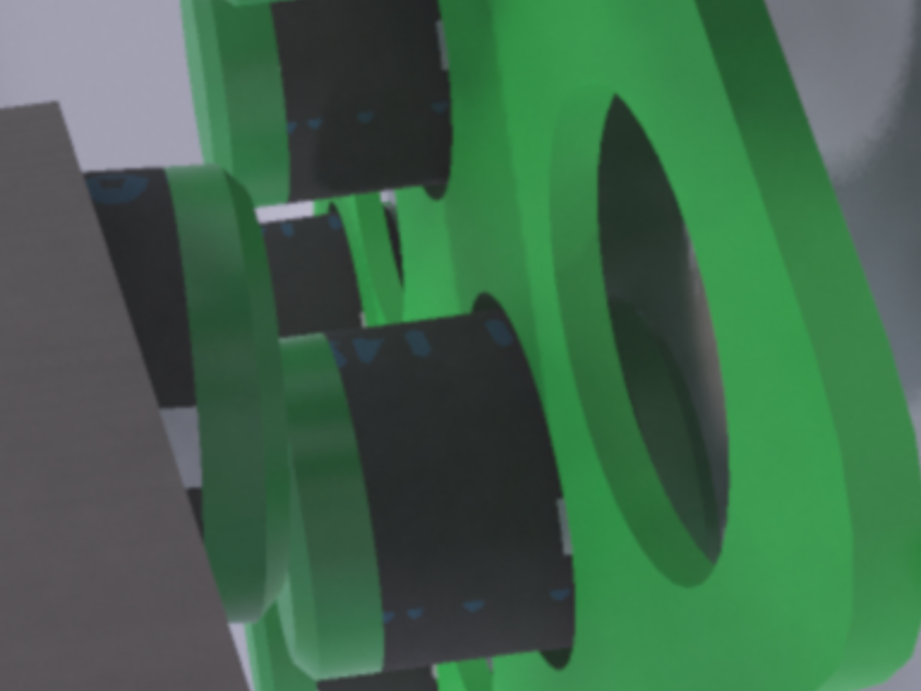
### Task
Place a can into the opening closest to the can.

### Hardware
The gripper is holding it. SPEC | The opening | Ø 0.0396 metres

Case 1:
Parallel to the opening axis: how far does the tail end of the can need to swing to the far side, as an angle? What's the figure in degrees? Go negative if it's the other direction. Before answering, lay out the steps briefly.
If it were straight, the can would be seen about 86° from end-on
It's seen about 83° from end-on
Its tail end leans 86 - 83 = 3° to the near side, so its leading end points to the far side
Answer: 3
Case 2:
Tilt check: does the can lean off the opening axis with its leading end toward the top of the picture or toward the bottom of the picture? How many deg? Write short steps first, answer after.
Leading end at (257, 384)
10 mm back along its center line: (131, 392)
If it were straight, that would be at (132, 400)
The difference has a component of 8.3 px toward the top of the picture
At about 12.94 px/mm, that's 8.3 / 12.94 = 0.6 mm
Its tail end leans asin(0.6 / 10) = 3° that way, so its leading end points toward the bottom of the picture
Answer: 3° down
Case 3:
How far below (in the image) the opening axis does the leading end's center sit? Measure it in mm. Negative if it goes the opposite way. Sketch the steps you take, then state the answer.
Leading end at (257, 384), opening at (626, 326)
Gap along the axis ≈ 29.6 mm
Pushed straight in, it lands at (628, 334)
Its miss has a component of 8.0 px toward the bottom of the picture
Scale that way ≈ 13.0 px/mm
Offset = 8.0 / 13.0 = 0.6 mm
Answer: 0.6
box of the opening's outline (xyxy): [549, 80, 729, 587]
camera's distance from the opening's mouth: 13.9 cm
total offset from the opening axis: 0.6 mm
